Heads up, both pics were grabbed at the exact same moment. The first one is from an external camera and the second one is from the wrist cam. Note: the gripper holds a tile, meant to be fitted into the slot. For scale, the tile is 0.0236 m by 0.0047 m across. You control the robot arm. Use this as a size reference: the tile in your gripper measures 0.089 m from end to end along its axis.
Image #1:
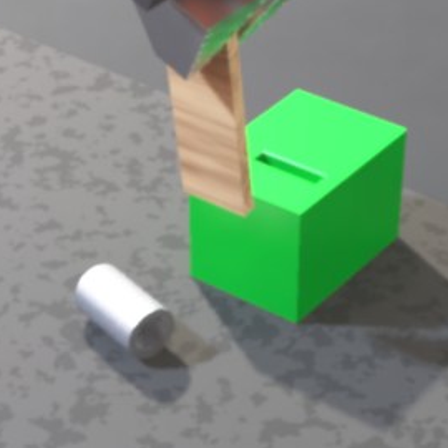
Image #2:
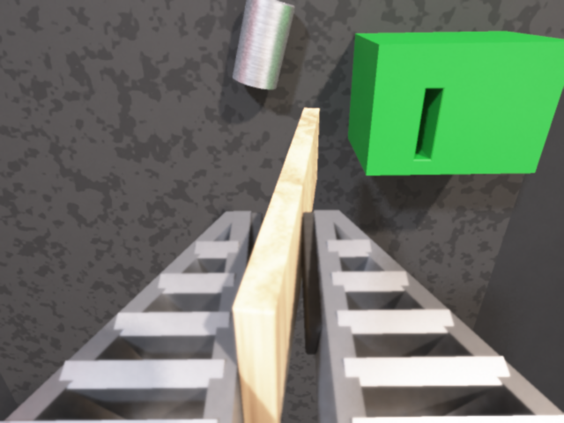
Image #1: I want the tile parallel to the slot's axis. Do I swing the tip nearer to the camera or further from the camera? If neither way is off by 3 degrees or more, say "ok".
nearer
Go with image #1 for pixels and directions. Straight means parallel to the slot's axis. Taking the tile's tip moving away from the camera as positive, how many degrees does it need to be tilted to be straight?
-7°
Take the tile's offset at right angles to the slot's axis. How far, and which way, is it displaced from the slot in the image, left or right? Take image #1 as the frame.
22 mm left
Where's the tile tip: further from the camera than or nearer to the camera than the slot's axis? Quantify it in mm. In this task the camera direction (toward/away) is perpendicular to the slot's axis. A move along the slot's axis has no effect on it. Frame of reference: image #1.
nearer, 35 mm
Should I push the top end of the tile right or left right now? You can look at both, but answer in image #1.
Right
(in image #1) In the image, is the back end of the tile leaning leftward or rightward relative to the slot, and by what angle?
Leftward, 5°
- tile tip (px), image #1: (218, 199)
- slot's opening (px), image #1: (289, 167)
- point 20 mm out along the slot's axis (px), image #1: (290, 114)
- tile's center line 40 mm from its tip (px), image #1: (206, 96)
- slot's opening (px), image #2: (428, 125)
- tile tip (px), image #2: (310, 144)
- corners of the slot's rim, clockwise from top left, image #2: (425, 89), (443, 88), (430, 159), (414, 160)
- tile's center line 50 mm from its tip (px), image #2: (293, 223)
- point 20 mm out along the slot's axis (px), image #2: (451, 145)
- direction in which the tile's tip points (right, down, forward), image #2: [0.14, -0.48, 0.87]
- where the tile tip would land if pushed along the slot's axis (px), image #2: (308, 134)
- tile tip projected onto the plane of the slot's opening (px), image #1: (218, 228)
